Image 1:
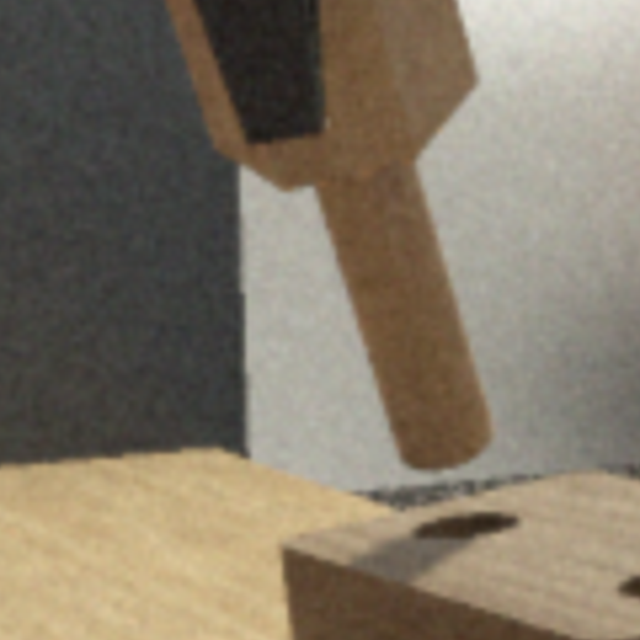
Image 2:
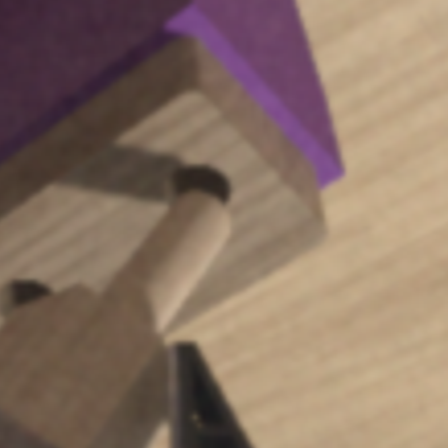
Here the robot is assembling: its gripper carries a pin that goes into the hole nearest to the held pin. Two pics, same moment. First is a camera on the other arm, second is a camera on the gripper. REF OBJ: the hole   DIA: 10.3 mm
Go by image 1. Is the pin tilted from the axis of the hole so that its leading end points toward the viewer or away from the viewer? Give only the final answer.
away
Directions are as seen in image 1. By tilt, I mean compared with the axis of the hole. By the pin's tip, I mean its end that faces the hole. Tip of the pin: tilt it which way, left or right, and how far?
9° to the left
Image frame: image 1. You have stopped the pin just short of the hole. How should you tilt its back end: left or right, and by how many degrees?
Right, 9°
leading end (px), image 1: (446, 440)
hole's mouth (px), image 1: (466, 525)
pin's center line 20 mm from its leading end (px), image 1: (391, 260)
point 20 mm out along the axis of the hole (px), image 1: (442, 311)
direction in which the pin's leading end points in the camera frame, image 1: [0.25, 0.75, 0.61]
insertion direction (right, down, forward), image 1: [0.11, 0.96, 0.25]
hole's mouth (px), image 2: (197, 192)
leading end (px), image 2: (201, 219)
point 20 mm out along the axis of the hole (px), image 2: (203, 279)
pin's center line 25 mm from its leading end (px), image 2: (127, 316)
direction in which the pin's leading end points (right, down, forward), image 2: [0.43, -0.48, 0.76]
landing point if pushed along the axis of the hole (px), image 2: (198, 186)
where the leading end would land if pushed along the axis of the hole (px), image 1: (455, 526)
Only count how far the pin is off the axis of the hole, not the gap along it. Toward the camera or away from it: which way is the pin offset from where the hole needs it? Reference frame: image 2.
Toward
